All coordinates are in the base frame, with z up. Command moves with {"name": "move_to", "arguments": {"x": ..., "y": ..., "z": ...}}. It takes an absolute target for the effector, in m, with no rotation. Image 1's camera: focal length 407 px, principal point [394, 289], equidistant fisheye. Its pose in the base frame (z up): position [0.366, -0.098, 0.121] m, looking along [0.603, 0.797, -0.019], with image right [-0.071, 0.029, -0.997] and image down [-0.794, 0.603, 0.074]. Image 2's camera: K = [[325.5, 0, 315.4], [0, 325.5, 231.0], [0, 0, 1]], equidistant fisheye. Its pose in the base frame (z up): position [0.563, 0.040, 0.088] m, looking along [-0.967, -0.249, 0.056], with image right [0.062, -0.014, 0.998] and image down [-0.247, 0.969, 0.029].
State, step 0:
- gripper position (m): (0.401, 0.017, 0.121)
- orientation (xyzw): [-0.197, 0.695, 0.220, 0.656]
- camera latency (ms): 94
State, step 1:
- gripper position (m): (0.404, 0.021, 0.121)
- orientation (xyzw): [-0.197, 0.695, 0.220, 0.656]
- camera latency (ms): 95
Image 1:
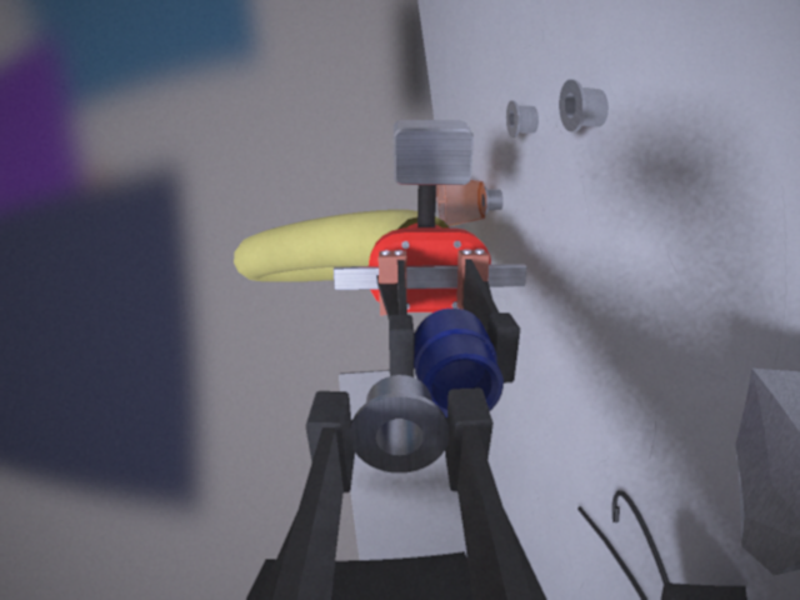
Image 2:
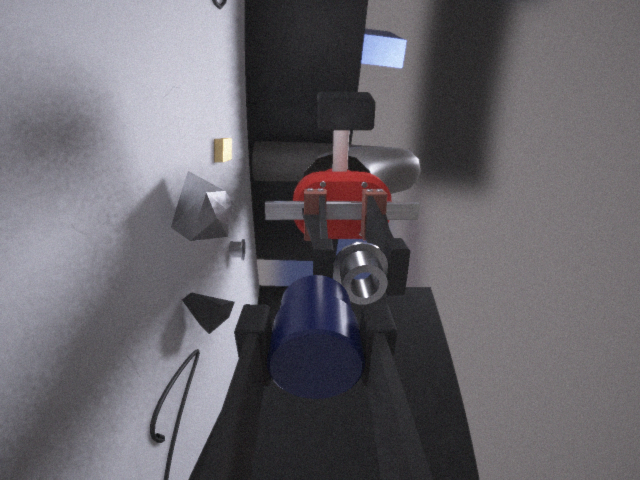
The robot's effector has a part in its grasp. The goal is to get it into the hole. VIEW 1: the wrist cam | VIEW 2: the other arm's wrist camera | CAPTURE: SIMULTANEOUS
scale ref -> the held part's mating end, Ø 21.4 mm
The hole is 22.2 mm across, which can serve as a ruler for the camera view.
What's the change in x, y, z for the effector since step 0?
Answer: (0.003, 0.004, 0.000)
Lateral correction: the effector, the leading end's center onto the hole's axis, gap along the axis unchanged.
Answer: {"name": "move_to", "arguments": {"x": 0.401, "y": 0.024, "z": 0.098}}
